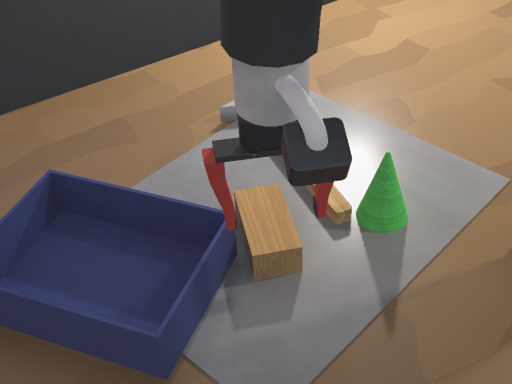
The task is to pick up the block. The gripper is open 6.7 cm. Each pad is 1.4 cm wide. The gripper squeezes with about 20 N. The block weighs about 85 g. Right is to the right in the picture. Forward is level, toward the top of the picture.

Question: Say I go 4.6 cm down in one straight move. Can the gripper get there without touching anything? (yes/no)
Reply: yes
